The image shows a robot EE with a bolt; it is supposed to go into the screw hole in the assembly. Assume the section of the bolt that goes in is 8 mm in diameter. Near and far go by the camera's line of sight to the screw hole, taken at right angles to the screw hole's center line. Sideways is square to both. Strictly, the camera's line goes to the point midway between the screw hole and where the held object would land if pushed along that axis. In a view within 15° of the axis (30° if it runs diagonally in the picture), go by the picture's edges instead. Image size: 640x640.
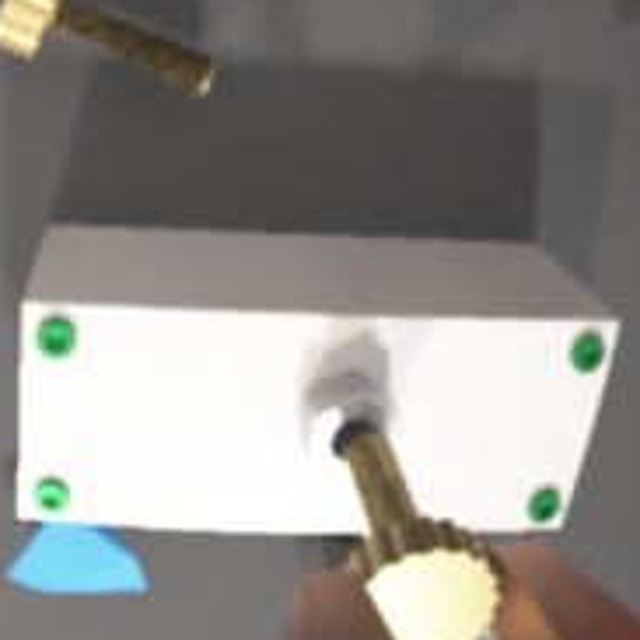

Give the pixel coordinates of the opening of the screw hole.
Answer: (354, 441)
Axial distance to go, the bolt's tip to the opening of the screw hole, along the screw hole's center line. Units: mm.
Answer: 2.0 mm
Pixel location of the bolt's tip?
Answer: (367, 454)
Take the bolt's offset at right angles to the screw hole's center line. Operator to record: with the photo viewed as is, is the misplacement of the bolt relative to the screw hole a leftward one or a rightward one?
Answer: Rightward
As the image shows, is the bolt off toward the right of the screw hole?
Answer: Yes
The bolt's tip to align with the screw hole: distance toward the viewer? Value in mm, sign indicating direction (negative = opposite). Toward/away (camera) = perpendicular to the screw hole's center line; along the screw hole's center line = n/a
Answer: 1.7
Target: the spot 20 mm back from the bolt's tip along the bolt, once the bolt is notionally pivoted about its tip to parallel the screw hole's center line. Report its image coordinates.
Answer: (395, 533)
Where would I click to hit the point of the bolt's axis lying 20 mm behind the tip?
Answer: (395, 533)
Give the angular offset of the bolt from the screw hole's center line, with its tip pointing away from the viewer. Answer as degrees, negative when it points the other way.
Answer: 0
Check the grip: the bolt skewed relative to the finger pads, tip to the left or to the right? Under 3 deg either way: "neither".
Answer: right
